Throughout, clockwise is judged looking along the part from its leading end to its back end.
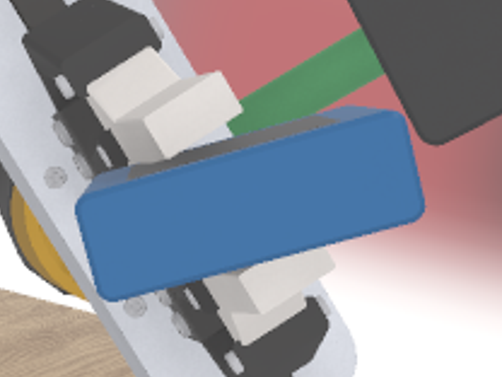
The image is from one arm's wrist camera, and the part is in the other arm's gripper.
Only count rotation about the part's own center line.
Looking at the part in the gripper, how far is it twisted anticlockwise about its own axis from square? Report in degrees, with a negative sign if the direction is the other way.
-17

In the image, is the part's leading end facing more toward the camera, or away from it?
Toward
